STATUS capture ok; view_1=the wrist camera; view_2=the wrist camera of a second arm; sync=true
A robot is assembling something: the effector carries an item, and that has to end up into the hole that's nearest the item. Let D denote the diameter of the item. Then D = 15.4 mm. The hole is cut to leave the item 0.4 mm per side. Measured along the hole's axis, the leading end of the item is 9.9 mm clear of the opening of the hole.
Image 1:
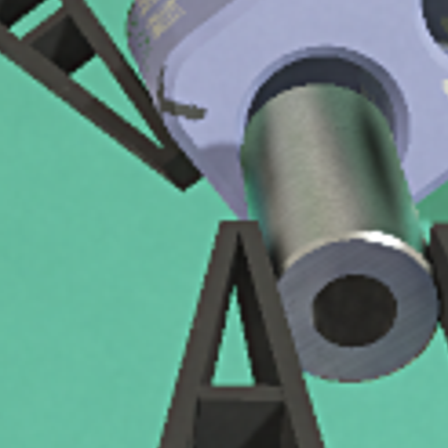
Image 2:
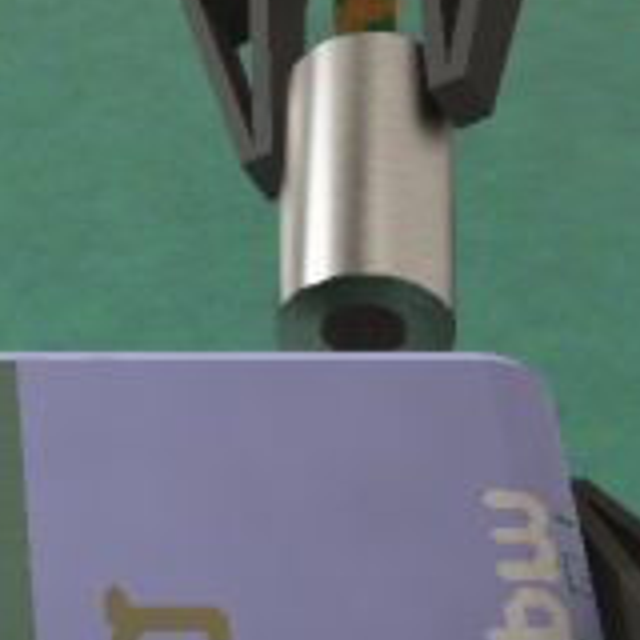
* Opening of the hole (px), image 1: [322, 131]
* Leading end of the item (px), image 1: [316, 152]
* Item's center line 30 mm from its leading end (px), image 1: [352, 307]
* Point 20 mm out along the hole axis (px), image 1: [360, 176]
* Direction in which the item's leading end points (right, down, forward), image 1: [0.05, -0.41, 0.91]
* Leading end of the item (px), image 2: [364, 331]
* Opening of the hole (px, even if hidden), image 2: [354, 440]
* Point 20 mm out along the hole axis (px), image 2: [322, 243]
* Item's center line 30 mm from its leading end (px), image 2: [369, 93]
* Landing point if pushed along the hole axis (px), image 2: [381, 432]
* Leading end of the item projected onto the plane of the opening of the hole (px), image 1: [300, 132]
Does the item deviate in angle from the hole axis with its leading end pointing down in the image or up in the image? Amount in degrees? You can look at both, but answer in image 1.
Up, 14 degrees
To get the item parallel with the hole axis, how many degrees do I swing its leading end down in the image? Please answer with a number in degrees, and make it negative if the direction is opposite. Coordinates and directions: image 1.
14
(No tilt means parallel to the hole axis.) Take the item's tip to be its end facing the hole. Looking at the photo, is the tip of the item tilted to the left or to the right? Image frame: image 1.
To the right.
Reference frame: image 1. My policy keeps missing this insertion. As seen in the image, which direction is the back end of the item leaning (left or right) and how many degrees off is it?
Left, 3 degrees
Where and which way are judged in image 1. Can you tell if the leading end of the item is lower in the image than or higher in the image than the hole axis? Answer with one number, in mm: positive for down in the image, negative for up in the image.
0.0
